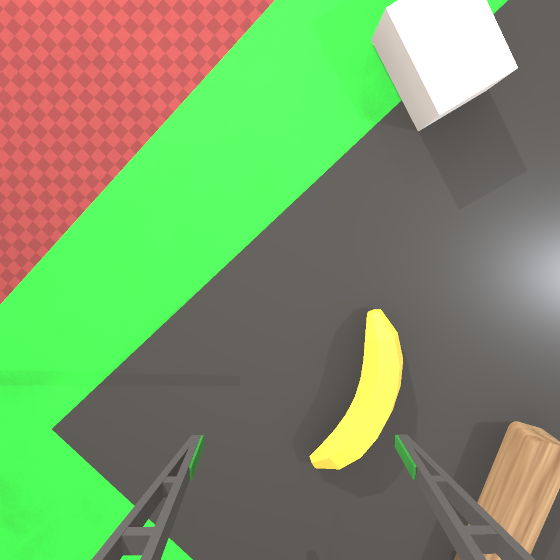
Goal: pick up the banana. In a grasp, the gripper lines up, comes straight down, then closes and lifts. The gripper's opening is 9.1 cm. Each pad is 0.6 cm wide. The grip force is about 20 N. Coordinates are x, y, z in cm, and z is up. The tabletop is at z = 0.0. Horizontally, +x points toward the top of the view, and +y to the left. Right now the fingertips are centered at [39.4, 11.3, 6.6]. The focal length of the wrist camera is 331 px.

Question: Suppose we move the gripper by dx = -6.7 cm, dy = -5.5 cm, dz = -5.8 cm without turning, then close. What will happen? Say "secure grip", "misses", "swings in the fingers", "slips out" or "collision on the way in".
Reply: misses

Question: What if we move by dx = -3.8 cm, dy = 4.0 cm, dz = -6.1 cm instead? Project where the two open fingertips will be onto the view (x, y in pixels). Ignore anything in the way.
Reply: [166, 438] and [301, 438]

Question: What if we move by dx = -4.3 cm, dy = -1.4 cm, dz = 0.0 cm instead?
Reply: [234, 522] and [418, 521]

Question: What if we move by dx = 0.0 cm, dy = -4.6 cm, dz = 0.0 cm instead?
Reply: [300, 440] and [490, 439]
